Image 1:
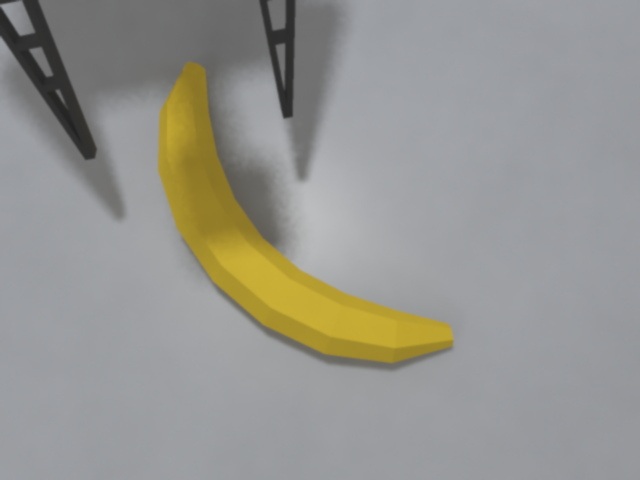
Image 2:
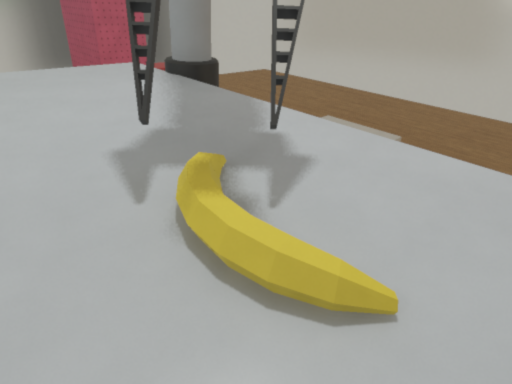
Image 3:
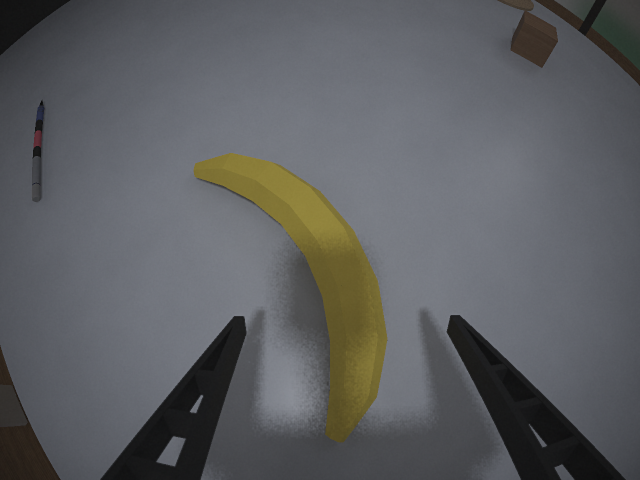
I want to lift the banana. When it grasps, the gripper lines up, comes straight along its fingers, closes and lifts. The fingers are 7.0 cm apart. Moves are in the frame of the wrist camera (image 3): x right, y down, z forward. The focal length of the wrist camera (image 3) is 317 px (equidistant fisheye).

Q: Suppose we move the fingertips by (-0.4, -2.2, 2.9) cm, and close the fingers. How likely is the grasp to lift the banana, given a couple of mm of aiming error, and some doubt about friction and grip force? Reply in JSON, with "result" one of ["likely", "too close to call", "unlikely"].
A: {"result": "unlikely"}

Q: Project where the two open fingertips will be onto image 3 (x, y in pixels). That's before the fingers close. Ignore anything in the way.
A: (251, 256) and (416, 257)

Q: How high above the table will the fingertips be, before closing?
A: 2.7 cm

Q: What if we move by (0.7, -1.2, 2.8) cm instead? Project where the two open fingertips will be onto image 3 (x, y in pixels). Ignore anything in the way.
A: (276, 279) and (440, 279)

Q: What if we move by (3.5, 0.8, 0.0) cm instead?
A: (348, 349) and (524, 336)
